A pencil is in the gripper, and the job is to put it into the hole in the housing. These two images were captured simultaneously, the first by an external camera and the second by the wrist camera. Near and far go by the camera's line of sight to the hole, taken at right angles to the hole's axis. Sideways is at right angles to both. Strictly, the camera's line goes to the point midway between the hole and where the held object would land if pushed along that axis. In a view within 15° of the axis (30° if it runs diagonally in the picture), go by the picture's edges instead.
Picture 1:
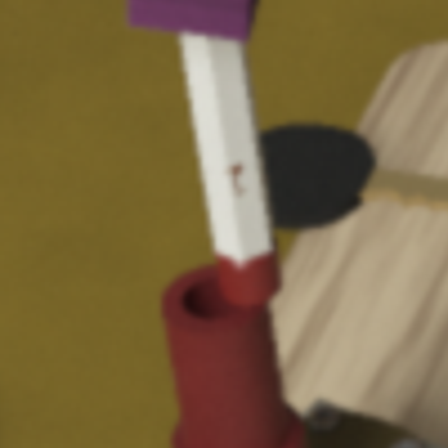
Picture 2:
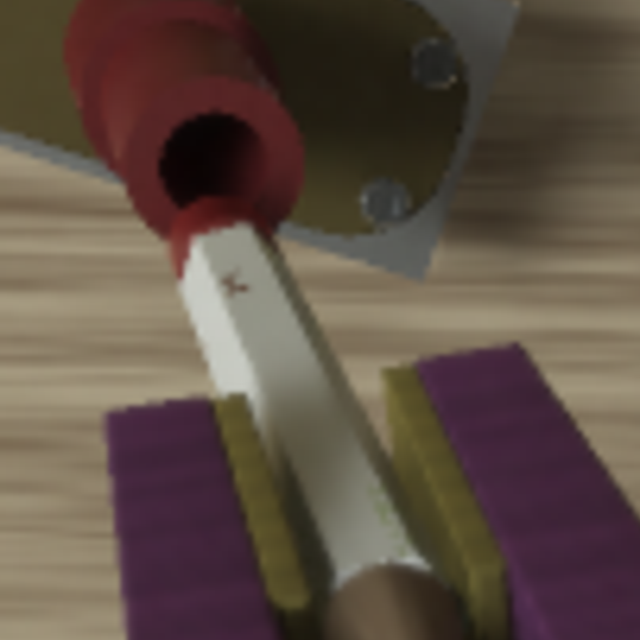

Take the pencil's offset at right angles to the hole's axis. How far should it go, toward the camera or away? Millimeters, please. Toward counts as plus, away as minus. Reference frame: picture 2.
+5.6 mm
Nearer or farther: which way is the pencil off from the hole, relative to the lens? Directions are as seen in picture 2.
Farther
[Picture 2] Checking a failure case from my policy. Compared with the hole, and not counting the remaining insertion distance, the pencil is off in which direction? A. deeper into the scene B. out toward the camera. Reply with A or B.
A
